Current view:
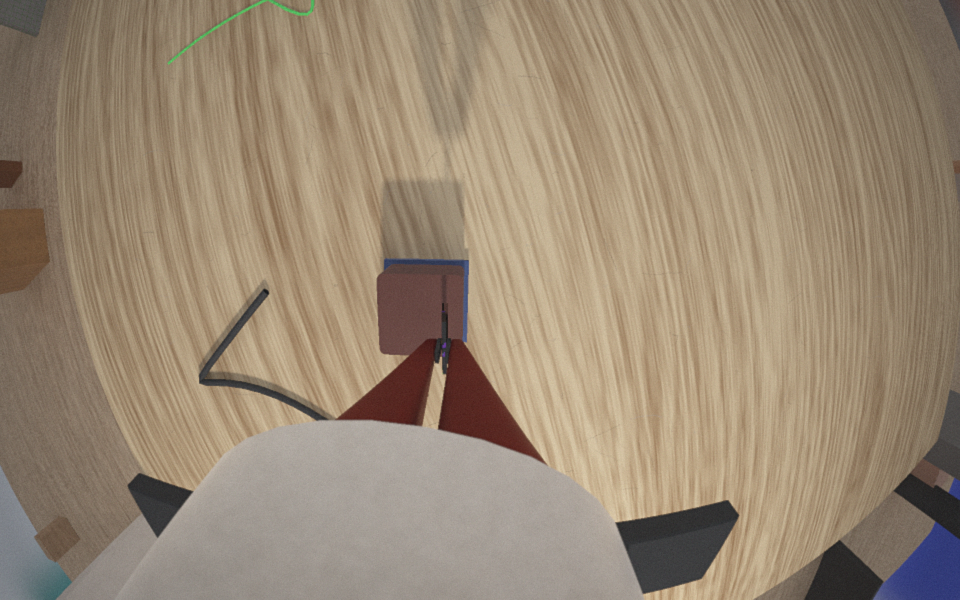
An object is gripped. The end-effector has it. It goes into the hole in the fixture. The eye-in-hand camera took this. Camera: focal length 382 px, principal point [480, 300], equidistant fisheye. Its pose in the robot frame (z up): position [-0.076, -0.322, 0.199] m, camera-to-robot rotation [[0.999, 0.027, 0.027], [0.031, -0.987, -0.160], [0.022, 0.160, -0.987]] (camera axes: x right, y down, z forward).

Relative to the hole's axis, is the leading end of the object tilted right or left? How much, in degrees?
left, 3°
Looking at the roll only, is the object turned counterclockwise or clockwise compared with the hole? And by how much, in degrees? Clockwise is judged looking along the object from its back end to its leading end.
counterclockwise, 1°
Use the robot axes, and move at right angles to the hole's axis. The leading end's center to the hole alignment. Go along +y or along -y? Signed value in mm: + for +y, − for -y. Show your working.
Move right ≈ -0.2 mm, along [0.98, -0.19, -0.02]
Move farther from the camera ≈ -1.1 mm, along [-0.19, -0.98, -0.10]
y: -0.2 × -0.19 + -1.1 × -0.98 = 1.1 mm
Final answer: 1.1
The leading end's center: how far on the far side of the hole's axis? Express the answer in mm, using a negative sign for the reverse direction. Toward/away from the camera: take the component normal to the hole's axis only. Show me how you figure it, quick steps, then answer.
Leading end at [443, 333], hole at [444, 324]
Gap along the axis ≈ 10.9 mm
Pushed straight in, it lands at [444, 326]
Its miss has a component of 1.9 px farther from the camera
Scale that way ≈ 1.71 px/mm
Offset = 1.9 / 1.71 = 1.1 mm
Final answer: 1.1
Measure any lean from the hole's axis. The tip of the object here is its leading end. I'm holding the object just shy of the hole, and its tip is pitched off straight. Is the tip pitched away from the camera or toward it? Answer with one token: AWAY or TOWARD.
AWAY
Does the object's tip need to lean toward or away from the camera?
It needs to lean toward the camera.
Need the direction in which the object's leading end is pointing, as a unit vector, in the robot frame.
[-0.08, -0.04, -1.00]
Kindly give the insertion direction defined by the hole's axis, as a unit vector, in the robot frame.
[0.00, 0.10, -0.99]
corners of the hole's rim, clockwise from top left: [442, 302], [448, 303], [447, 346], [442, 346]
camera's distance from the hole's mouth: 21.1 cm
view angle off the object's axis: 12°
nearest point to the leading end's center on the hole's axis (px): [443, 331]
